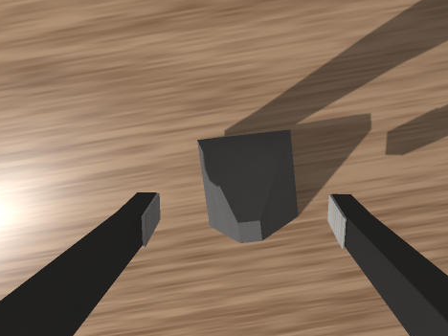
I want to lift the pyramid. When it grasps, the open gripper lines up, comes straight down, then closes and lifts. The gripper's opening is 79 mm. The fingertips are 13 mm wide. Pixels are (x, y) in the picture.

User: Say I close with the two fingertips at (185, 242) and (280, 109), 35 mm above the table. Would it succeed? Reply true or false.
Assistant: false
